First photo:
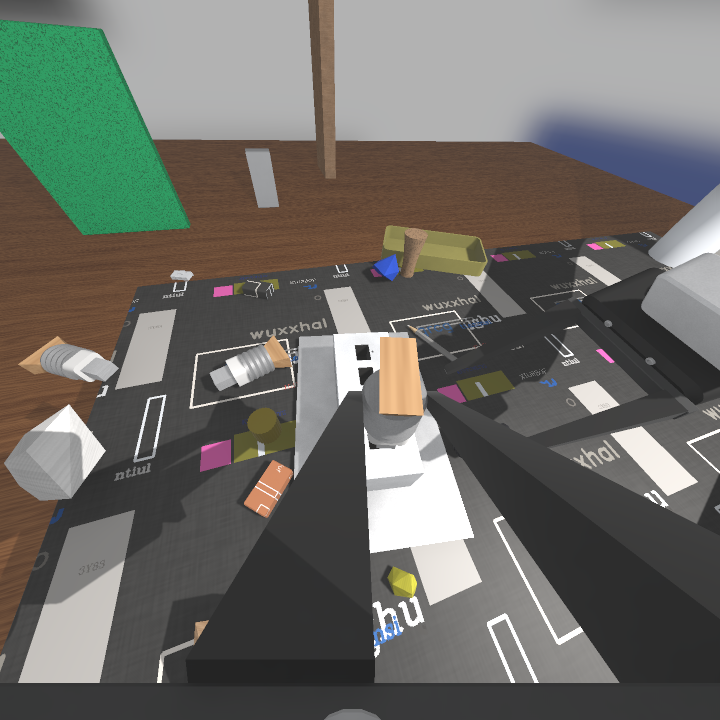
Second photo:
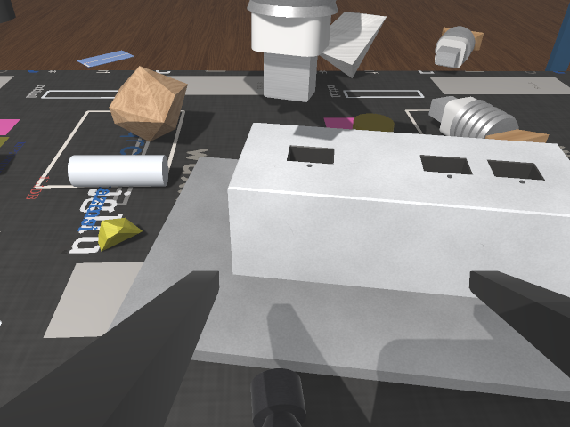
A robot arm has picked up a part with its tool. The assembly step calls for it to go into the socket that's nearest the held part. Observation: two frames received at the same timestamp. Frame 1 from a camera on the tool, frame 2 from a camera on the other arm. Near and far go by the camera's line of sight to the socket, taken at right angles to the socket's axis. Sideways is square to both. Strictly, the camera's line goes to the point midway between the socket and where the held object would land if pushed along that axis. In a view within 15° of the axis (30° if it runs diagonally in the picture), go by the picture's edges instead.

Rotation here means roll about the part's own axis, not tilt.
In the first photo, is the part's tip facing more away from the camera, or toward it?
away
